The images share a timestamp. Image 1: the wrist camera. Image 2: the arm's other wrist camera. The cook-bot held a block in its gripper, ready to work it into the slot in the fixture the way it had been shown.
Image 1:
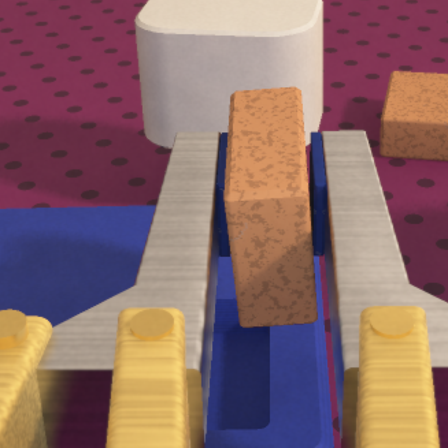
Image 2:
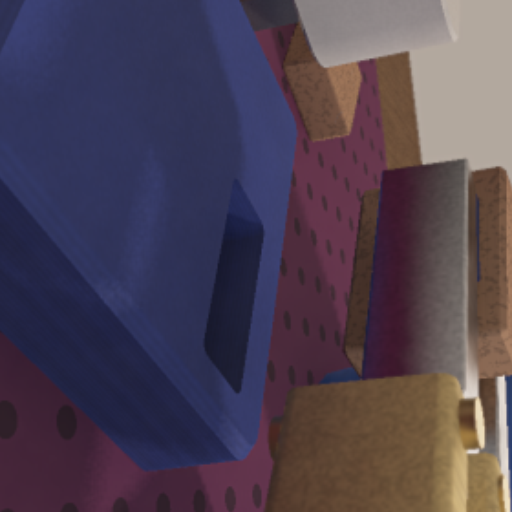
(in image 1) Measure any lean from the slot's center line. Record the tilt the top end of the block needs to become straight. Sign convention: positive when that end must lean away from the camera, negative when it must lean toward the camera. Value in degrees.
3°
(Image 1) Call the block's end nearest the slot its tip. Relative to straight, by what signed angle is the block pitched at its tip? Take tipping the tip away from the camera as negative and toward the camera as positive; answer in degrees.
-3°
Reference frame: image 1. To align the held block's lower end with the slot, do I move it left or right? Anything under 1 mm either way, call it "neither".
left
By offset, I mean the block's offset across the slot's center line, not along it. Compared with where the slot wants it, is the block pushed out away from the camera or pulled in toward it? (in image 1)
Pushed out
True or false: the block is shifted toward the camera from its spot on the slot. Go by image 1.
False
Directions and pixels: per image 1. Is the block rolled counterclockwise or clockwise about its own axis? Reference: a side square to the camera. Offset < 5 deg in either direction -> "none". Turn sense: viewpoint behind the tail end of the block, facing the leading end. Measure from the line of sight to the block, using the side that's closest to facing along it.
none
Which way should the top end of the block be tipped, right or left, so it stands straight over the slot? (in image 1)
It should be tipped right.
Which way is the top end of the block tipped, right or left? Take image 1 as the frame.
It's tipped left.
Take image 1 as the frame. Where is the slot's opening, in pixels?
(230, 358)
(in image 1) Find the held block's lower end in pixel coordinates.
(277, 263)
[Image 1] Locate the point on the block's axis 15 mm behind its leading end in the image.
(269, 177)
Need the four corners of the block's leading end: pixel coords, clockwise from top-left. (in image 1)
(248, 212), (305, 208), (312, 323), (245, 327)
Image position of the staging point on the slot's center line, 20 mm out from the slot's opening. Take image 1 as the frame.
(224, 247)
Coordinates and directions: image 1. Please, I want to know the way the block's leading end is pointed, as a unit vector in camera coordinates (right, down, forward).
[0.08, 0.87, 0.49]
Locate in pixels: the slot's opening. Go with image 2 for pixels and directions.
(237, 281)
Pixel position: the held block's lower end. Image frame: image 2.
(363, 287)
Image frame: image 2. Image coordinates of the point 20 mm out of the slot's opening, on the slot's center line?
(376, 259)
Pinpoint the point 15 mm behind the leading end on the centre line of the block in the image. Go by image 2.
(465, 272)
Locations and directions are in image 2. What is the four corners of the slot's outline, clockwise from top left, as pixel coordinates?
(234, 174), (265, 227), (239, 398), (202, 348)
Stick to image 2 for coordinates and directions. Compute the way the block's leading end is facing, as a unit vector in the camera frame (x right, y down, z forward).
[-0.95, 0.15, 0.27]
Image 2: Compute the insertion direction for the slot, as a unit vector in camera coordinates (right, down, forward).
[-0.97, 0.15, 0.19]
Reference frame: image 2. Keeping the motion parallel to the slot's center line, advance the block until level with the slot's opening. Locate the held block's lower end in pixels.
(258, 303)
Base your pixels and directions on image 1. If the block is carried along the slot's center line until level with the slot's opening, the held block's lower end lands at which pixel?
(280, 350)
